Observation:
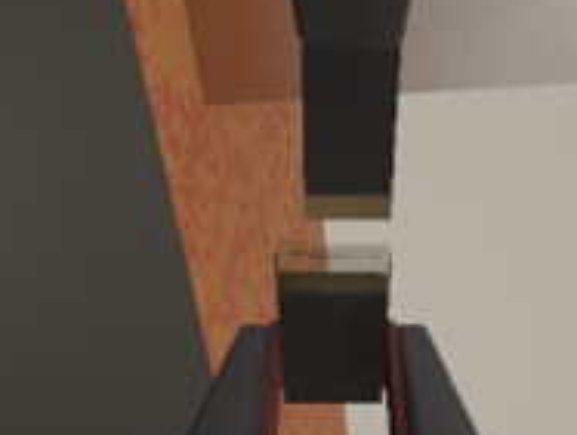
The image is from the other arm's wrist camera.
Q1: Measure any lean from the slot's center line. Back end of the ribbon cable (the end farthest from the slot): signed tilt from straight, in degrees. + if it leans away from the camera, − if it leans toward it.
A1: 8°
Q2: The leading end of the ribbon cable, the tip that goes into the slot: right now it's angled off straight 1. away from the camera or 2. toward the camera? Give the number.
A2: 2
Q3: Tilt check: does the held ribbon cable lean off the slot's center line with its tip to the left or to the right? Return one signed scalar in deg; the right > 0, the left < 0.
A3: 0
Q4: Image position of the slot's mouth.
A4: [333, 253]
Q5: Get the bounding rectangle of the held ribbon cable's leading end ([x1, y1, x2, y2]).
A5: [303, 217, 391, 221]
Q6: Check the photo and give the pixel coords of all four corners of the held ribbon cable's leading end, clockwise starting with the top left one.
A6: [304, 217], [391, 218], [391, 221], [303, 220]
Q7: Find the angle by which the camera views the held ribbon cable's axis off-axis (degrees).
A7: 61
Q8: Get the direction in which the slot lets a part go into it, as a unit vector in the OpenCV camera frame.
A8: [0.00, 0.68, 0.73]
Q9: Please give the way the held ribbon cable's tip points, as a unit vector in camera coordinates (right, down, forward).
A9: [-0.01, 0.78, 0.63]
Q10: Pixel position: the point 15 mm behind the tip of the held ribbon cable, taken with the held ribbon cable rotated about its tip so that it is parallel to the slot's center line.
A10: [349, 129]
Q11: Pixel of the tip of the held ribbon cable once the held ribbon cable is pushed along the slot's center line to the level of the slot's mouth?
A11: [347, 254]
